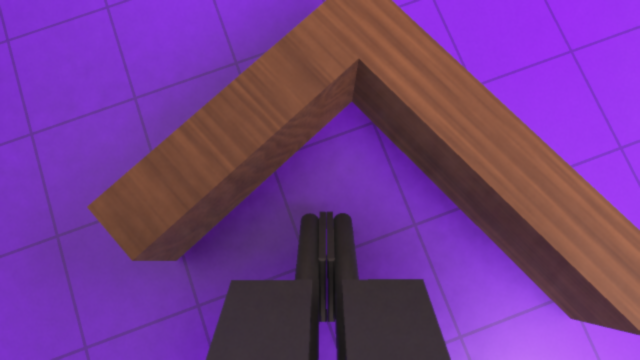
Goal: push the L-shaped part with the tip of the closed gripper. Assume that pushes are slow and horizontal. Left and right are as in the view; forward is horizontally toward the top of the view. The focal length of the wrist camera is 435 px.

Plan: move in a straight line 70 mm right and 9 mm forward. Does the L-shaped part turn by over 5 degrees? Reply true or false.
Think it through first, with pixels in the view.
The push goes from (326, 239) to (589, 205).
In the view, it goes mostly right.
The center of mass is at (376, 150). Projected to the push's height, it's at (375, 154).
The push's line passes below the center of mass.
Pushing right, below the center of mass, turns it counterclockwise.
Answer: true
